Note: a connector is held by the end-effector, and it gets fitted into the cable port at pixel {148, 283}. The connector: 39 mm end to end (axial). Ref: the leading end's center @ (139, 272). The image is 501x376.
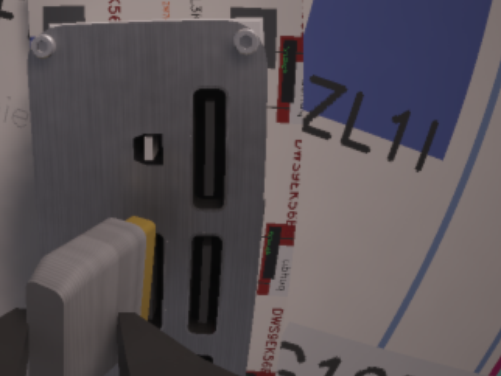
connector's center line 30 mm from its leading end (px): (71, 325)
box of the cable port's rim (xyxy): [133, 232, 164, 330]
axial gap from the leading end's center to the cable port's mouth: 1.1 cm
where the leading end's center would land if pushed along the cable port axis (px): (146, 254)
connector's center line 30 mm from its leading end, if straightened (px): (114, 332)
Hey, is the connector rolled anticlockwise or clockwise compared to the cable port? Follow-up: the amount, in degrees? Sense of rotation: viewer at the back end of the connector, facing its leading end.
clockwise, 5°
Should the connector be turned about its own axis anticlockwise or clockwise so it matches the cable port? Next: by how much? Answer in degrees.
anticlockwise, 5°
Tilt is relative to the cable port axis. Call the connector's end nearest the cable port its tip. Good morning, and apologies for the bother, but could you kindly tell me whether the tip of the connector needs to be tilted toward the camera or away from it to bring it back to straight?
Away
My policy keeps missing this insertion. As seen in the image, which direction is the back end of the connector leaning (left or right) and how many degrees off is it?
Left, 19 degrees
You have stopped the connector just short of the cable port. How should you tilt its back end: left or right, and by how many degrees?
Right, 19°
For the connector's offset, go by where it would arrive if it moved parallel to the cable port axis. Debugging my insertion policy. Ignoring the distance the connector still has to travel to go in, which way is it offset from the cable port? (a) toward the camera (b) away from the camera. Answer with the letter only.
a
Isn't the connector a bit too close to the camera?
Yes
